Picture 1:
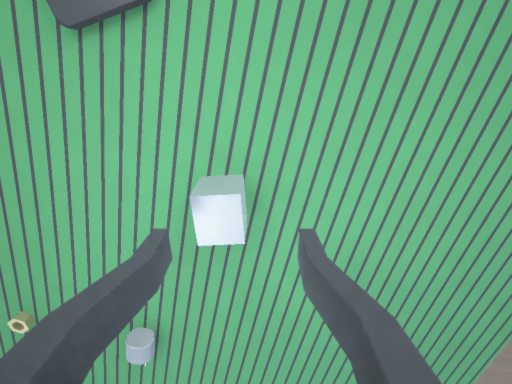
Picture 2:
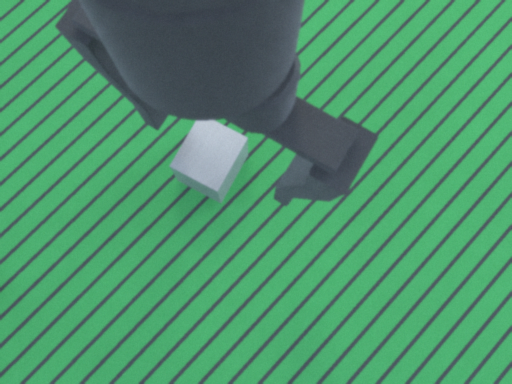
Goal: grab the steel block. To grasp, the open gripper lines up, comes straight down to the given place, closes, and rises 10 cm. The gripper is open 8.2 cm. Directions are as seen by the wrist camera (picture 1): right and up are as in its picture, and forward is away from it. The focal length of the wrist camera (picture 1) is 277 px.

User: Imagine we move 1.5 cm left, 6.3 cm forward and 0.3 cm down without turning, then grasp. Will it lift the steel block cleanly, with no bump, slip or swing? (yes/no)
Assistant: yes
